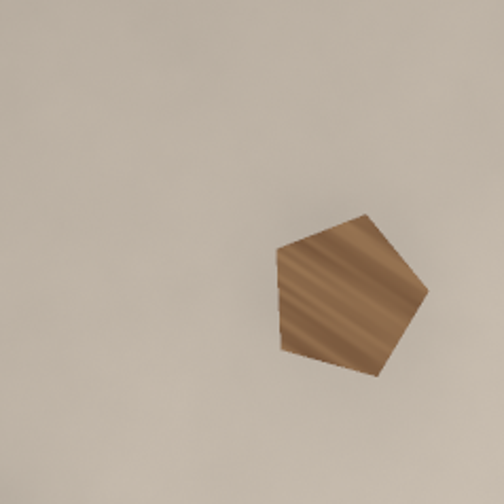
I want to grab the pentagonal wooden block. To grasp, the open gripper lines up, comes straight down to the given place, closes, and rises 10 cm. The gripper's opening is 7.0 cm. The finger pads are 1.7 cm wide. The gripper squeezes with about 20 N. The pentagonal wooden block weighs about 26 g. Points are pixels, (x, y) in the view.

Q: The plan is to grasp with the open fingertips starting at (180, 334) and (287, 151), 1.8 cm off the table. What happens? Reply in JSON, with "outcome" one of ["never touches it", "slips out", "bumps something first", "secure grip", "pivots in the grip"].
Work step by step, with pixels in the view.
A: Way in: clear.
Between the pads: nothing. They close 0.5 cm to the side of it.
Answer: {"outcome": "never touches it"}
